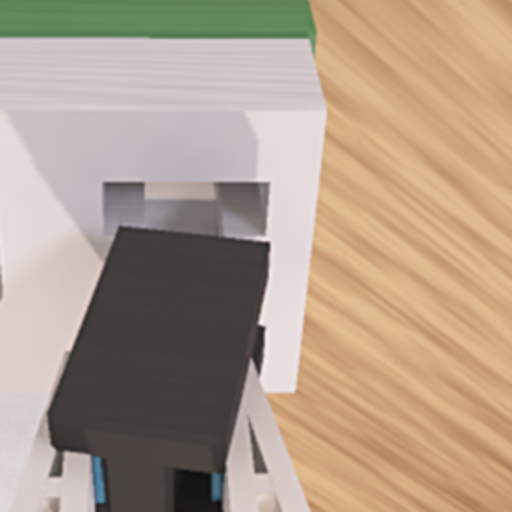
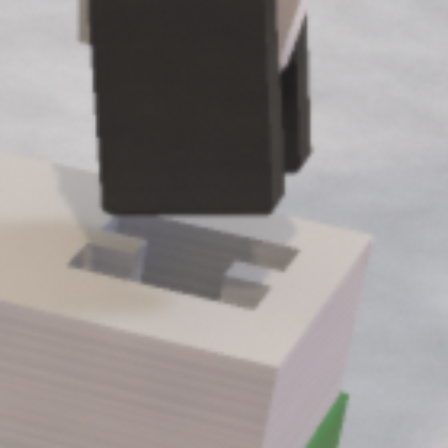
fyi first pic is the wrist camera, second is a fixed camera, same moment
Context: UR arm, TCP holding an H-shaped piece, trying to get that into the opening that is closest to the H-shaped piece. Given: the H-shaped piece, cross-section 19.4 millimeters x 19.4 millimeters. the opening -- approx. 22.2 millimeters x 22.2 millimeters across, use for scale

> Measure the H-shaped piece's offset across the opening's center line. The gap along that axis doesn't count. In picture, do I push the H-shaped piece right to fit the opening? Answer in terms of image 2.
No

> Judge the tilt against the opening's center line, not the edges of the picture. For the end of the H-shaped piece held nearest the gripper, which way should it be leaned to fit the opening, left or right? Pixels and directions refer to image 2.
right

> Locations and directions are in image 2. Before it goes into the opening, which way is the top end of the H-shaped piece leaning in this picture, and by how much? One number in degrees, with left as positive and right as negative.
12.6°

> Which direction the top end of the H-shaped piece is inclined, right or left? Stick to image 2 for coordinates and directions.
It is inclined to the left.
